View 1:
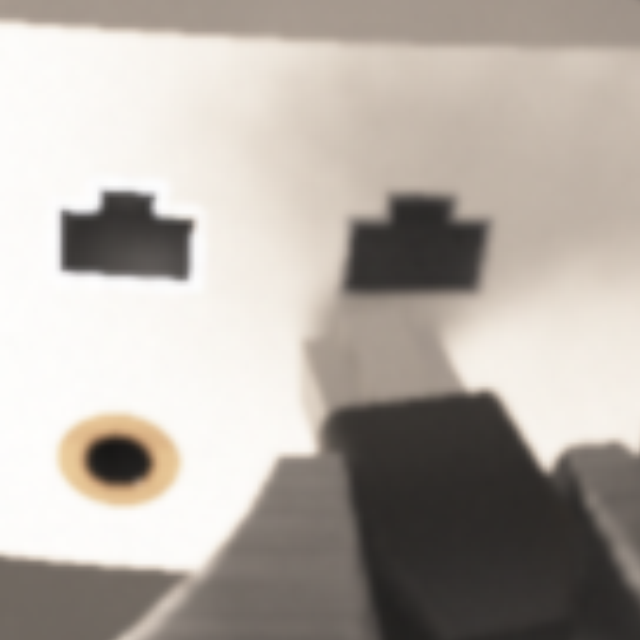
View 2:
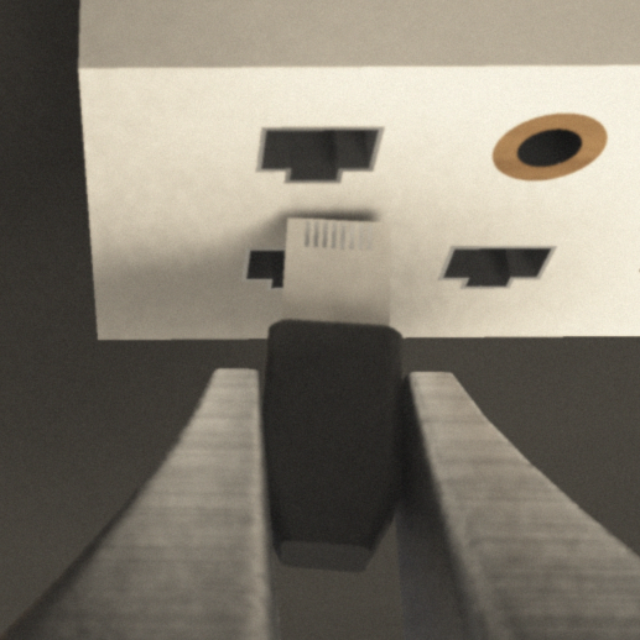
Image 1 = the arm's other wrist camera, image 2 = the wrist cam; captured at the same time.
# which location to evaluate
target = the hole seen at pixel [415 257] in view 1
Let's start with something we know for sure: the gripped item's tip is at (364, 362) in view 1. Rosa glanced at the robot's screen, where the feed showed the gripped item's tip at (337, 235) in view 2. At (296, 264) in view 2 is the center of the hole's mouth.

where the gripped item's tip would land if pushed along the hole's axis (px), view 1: (362, 351)
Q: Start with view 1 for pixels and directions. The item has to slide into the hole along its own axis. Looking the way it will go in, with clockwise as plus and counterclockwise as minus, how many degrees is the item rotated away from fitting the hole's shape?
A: -4°
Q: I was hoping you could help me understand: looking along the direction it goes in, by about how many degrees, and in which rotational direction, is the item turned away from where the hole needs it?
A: 4° counterclockwise
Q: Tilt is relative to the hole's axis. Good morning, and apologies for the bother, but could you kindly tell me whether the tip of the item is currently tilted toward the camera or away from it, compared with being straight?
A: Toward
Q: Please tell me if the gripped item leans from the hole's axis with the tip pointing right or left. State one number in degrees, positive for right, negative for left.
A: -7
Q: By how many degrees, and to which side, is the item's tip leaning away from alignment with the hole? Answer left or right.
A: 7 degrees, left
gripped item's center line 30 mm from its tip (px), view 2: (327, 475)
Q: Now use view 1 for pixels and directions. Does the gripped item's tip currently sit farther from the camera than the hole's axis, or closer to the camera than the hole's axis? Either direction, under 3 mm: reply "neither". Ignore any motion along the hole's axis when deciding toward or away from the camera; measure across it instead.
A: farther
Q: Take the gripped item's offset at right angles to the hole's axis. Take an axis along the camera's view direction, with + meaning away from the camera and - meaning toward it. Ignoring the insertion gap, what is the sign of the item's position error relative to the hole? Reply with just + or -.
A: +
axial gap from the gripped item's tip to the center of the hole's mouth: 2 mm
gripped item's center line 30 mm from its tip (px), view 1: (462, 584)
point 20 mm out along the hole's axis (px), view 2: (308, 411)
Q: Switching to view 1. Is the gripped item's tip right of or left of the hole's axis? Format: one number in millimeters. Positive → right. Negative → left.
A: -7
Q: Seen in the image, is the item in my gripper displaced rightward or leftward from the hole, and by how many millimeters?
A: Leftward, 7 mm
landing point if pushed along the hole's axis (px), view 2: (335, 220)
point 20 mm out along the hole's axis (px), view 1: (455, 376)
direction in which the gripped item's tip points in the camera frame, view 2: [0.11, -0.85, 0.51]
